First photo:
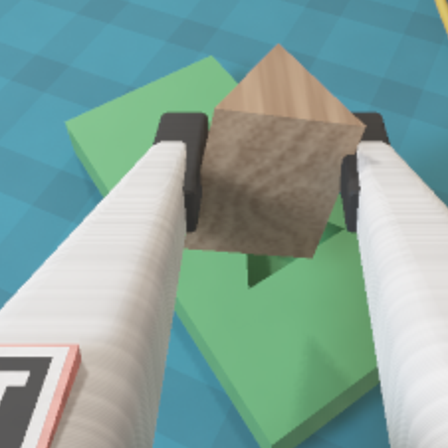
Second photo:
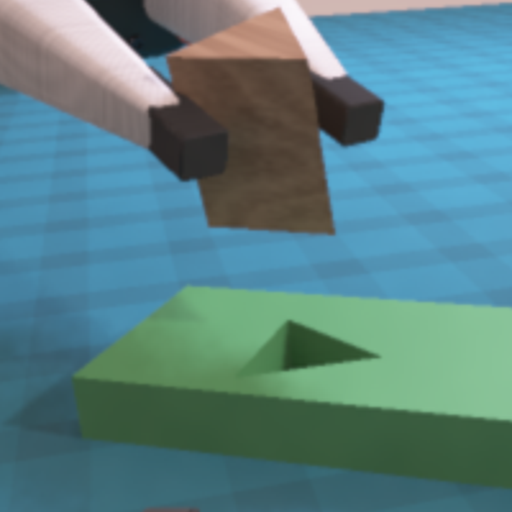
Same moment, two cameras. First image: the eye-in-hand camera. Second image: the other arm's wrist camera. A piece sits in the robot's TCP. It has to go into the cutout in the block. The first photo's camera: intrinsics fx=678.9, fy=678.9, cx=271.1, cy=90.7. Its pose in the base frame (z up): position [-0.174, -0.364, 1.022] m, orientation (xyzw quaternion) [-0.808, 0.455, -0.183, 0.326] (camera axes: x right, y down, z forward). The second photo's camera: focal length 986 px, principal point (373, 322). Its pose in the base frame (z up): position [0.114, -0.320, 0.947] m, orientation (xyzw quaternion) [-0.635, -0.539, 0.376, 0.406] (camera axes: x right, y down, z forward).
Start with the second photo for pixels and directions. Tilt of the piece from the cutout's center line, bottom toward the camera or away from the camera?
away
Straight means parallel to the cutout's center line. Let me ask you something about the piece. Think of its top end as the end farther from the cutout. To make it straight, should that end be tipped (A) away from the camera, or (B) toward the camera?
A
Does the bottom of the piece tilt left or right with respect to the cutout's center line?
right
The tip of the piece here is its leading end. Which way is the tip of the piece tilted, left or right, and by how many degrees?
Right, 5 degrees
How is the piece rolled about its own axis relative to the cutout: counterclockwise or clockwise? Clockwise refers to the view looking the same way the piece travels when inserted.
clockwise
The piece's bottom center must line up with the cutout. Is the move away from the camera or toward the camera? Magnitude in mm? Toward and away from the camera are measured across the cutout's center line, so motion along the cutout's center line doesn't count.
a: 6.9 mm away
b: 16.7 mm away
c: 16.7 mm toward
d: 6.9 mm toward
c
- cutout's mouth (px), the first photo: (278, 233)
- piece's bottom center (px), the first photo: (246, 224)
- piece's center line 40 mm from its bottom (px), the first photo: (286, 91)
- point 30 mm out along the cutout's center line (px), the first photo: (279, 167)
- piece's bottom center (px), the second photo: (284, 209)
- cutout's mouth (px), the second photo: (301, 350)
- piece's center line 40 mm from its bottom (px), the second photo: (251, 40)
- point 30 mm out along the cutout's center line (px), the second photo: (291, 219)
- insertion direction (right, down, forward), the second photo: [0.04, 0.92, 0.39]
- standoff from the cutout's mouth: 27.4 mm
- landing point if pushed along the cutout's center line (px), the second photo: (292, 321)
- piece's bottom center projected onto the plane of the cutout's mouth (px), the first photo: (249, 281)
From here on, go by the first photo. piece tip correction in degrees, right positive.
13
